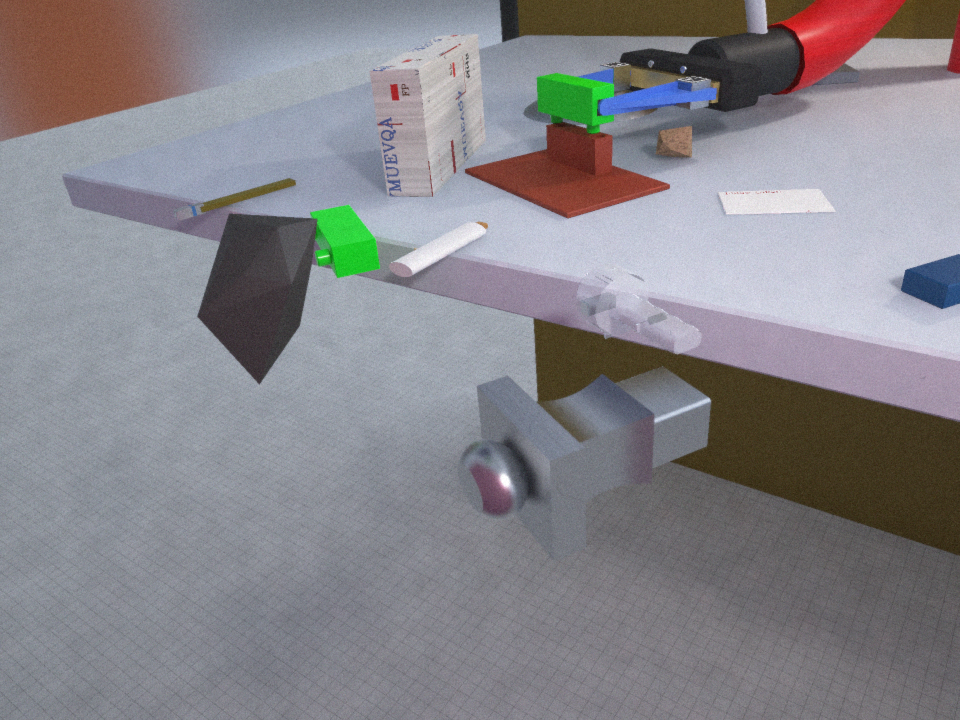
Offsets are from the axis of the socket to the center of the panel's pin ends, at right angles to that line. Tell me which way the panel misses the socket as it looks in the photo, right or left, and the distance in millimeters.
Left, 2 millimeters
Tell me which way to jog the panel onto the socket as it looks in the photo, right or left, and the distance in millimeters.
Right, 2 millimeters
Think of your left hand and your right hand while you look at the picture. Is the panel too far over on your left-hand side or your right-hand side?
It's too far over on the left-hand side.
